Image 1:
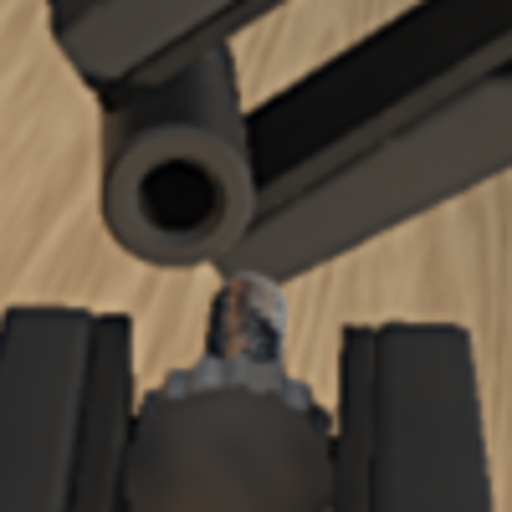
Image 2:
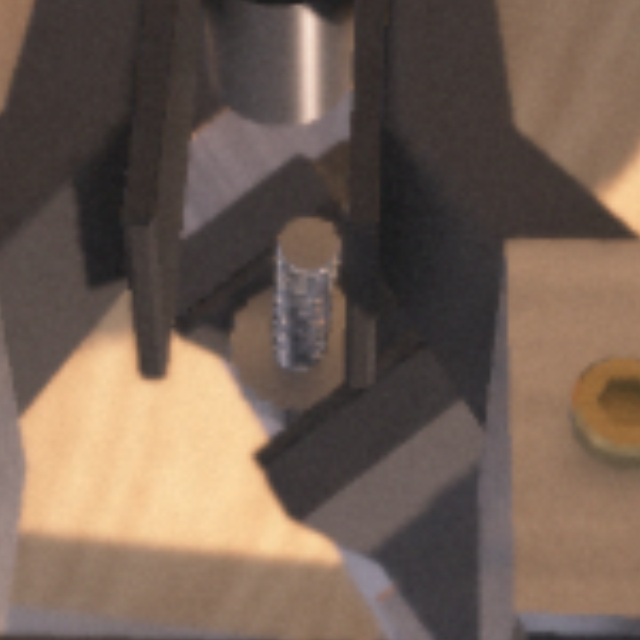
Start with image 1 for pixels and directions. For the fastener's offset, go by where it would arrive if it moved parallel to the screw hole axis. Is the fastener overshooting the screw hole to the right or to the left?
right

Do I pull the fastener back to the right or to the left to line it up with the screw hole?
left

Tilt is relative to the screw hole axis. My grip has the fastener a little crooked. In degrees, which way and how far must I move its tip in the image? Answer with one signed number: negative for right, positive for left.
5.3°

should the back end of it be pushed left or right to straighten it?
right
